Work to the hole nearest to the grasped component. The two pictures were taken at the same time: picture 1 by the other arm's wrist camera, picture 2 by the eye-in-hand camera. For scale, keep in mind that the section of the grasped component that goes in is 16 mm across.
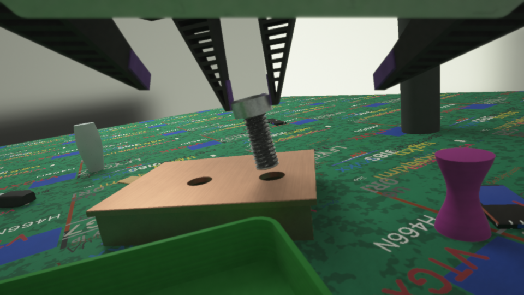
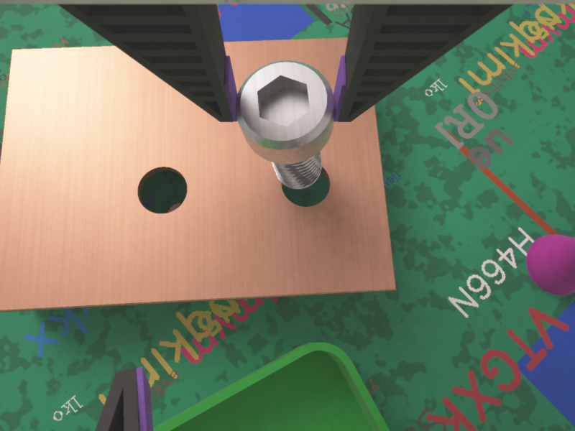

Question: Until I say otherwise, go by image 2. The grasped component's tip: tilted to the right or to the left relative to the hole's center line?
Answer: right
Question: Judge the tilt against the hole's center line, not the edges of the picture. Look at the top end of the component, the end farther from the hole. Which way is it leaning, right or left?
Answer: Left
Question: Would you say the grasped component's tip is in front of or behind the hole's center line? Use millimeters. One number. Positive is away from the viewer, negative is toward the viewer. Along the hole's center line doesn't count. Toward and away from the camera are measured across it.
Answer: 3.0
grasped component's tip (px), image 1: [267, 166]
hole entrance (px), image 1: [271, 175]
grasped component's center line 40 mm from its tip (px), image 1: [251, 106]
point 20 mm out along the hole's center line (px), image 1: [268, 145]
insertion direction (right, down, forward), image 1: [0.13, 0.96, 0.23]
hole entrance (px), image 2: [305, 183]
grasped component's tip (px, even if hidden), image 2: [298, 168]
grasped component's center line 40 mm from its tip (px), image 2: [286, 112]
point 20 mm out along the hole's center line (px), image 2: [309, 162]
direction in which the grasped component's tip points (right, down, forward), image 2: [0.11, 0.27, 0.96]
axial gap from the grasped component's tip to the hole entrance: 5.5 mm
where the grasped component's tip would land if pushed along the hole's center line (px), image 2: [297, 173]
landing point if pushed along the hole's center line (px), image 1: [268, 174]
